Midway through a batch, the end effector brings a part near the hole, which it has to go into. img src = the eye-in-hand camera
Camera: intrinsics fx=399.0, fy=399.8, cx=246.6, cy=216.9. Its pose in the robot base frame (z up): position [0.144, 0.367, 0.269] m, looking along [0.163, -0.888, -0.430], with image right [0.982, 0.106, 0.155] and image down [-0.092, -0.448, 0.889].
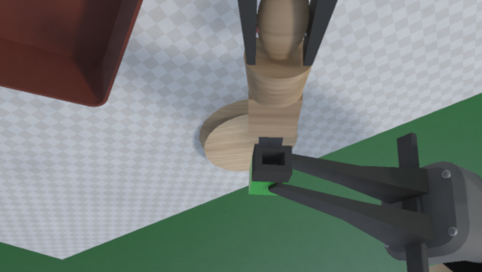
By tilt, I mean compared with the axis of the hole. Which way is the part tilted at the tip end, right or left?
Right
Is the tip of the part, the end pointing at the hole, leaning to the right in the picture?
Yes
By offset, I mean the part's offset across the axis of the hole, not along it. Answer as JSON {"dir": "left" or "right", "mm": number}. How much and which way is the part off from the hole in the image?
{"dir": "left", "mm": 4}
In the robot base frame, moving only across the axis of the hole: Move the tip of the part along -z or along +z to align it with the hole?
+z
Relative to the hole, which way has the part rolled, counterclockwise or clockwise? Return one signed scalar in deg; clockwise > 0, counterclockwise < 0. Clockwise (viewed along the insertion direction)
0
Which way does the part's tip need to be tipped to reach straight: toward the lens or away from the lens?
Away from the lens, by 2°.
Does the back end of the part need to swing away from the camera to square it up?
No
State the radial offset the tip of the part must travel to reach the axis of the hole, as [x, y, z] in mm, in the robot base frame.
[2.4, -0.5, 3.2]
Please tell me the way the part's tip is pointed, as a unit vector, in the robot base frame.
[0.13, -0.98, -0.14]
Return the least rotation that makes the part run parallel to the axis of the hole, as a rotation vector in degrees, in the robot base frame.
[3, 1, -4]
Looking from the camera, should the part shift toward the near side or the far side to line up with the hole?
Near side
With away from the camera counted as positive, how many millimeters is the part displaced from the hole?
2 mm
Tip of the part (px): [269, 141]
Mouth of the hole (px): [273, 158]
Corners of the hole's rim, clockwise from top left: [262, 150], [284, 152], [284, 165], [262, 164]
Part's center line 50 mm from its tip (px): [278, 59]
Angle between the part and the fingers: 0°
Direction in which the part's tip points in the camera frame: [0.00, 0.31, 0.95]
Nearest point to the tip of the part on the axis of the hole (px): [276, 148]
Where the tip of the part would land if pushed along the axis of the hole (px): [267, 151]
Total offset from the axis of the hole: 4 mm
